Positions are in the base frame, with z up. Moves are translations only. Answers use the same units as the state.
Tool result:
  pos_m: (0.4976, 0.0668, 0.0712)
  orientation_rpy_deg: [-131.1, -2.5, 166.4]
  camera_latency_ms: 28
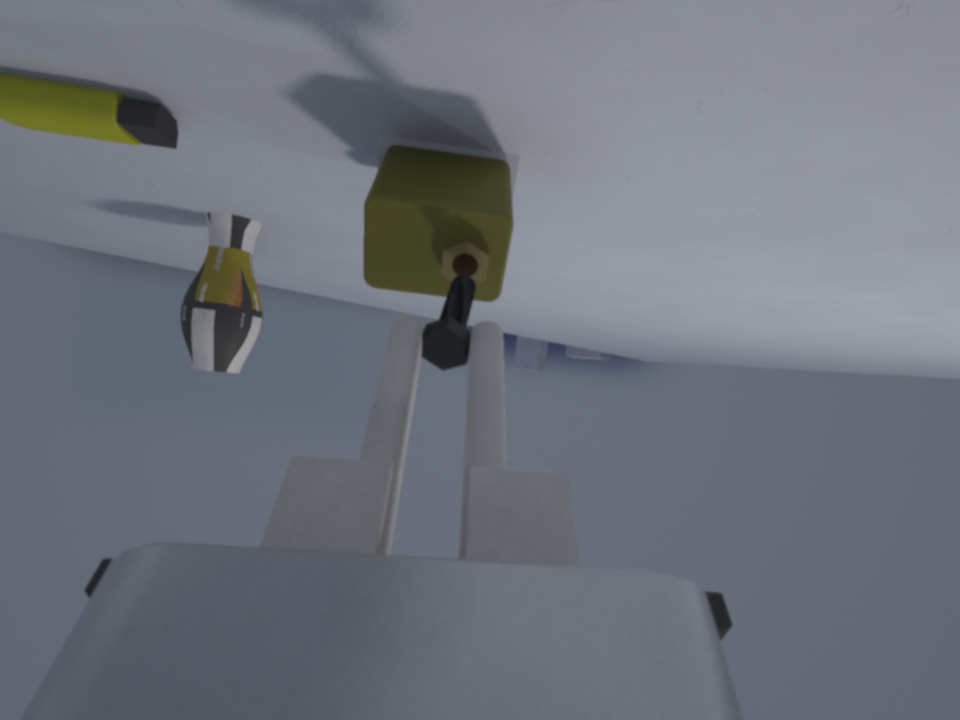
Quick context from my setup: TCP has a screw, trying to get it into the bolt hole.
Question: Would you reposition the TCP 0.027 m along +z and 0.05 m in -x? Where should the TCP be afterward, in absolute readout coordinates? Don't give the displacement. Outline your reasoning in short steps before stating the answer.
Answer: Now at (0.4976, 0.0668, 0.0712)
Move by (-0.0500, 0.0000, 0.0270)
x: 0.4976 - 0.0500 = 0.4476
y: 0.0668 + 0.0000 = 0.0668
z: 0.0712 + 0.0270 = 0.0982
So: (0.4476, 0.0668, 0.0982)
